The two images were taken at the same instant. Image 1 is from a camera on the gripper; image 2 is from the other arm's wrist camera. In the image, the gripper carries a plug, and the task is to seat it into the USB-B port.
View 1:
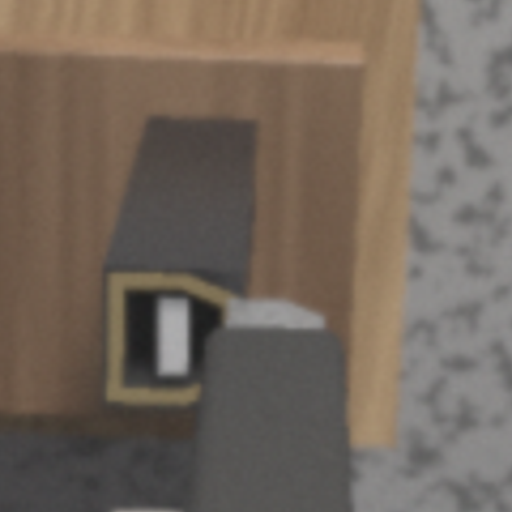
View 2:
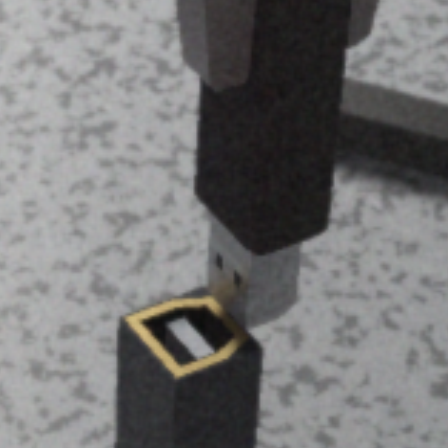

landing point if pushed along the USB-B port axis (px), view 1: (275, 343)
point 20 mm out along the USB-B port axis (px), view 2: (198, 182)
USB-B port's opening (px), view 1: (172, 339)
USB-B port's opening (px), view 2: (190, 332)
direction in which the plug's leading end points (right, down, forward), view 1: [0.02, -0.28, 0.96]
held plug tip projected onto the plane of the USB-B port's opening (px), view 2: (253, 308)
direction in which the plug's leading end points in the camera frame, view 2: [-0.05, 0.74, 0.67]
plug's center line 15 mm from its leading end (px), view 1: (272, 426)
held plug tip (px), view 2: (253, 300)
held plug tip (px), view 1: (274, 348)
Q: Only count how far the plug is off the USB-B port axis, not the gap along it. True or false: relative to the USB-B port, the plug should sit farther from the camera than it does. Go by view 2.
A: False
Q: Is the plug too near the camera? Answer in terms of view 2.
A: No
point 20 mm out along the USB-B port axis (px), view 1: (154, 446)
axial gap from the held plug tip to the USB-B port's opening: 1.1 mm
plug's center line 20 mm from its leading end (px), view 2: (265, 150)
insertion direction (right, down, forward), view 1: [0.02, -0.28, 0.96]
